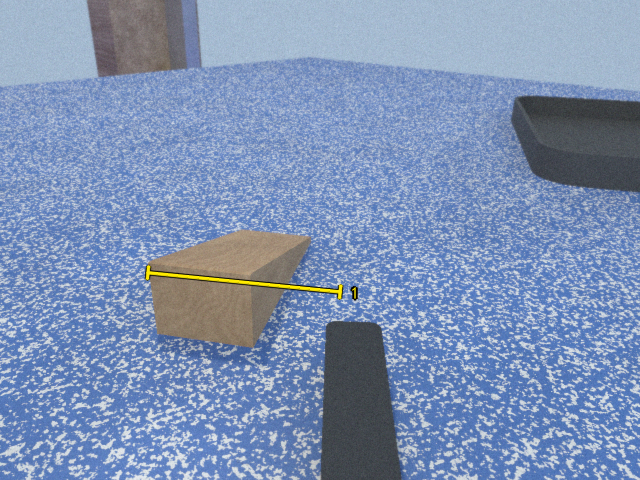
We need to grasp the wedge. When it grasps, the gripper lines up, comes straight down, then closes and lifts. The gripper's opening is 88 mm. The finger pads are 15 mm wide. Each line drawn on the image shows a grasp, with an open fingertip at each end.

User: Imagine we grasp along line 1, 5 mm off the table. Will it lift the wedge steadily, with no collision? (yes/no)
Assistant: yes
